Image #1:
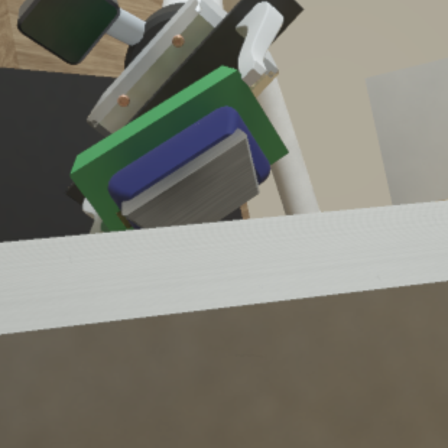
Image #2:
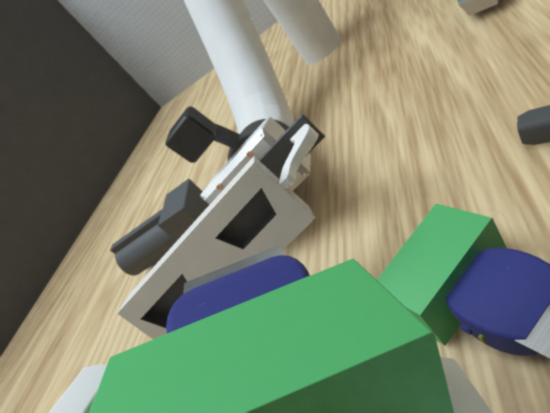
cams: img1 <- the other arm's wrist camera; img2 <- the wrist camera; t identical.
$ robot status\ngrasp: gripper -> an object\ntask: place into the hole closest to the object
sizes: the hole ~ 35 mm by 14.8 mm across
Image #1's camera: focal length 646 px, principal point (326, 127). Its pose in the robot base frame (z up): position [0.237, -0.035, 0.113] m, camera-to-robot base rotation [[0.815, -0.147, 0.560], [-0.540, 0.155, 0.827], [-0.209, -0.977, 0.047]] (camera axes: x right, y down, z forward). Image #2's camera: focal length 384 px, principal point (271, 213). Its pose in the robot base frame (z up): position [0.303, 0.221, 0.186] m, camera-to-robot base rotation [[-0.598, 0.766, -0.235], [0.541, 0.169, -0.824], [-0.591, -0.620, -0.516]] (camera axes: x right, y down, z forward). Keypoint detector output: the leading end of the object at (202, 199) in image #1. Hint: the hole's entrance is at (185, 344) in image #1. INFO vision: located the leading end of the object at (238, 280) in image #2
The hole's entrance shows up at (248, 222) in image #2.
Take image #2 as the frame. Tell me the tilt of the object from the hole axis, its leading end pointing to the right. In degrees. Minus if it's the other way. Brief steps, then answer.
Leading end at (238, 280)
50 mm back along its center line: (260, 372)
If it were straight, that would be at (229, 377)
The difference has a component of 30.7 px to the right
At about 4.5 px/mm, that's 30.7 / 4.5 = 6.8 mm
Its tail end leans asin(6.8 / 50) = 8° that way, so its leading end points to the left
So: -8
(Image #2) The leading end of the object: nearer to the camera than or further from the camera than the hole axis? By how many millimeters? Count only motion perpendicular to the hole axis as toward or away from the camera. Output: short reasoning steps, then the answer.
Image #2: leading end at (238, 280), hole at (248, 222)
Image #1: leading end at (202, 199), hole at (185, 344)
Let g be the gap along the axis, d the offset away from image #2's camera, and s the offset to the right in image #2
s ≈ -2.4 mm
In image #2 it looks 20.1 mm out along the axis: 0.29 g + 0.96 d + 0.02 s = 20.1
In image #1 it looks 32.5 mm out along the axis: 0.52 g - 0.46 d - 0.71 s = 32.5
Solving: g = 61.4 mm, d = 2.4 mm
So: further, 2.4 mm
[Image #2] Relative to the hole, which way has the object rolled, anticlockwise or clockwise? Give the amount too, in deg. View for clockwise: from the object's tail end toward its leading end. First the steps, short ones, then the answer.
Across its leading end, its midline runs from (195, 297) to (280, 263)
Matched to the hole, that would run from (209, 313) to (268, 246)
So it's rolled about 28° clockwise
So: clockwise, 28 degrees
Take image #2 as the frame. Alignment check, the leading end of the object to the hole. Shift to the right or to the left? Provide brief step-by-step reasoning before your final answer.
Leading end at (238, 280), hole at (248, 222)
Gap along the axis ≈ 61.3 mm
Pushed straight in, it lands at (243, 227)
Its miss has a component of 4.8 px to the left
Scale that way ≈ 2.0 px/mm
Offset = 4.8 / 2.0 = 2.4 mm
So: right
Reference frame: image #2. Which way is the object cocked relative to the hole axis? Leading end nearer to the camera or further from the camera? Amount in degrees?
further, 1 degree
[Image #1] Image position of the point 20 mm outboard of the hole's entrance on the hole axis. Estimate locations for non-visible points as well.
(186, 281)
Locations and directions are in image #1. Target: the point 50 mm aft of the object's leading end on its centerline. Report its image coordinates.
(183, 161)
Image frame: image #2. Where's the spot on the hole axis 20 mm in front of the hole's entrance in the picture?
(248, 235)
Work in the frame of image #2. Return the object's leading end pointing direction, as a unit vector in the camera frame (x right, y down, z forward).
[-0.18, -0.24, 0.95]
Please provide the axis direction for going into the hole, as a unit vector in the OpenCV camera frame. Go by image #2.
[-0.04, -0.26, 0.96]
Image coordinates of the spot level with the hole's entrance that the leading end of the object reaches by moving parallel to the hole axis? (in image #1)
(210, 340)
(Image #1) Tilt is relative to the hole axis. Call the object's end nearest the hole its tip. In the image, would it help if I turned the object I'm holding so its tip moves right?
No
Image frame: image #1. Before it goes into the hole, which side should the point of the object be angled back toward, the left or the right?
It should be angled back toward the left.
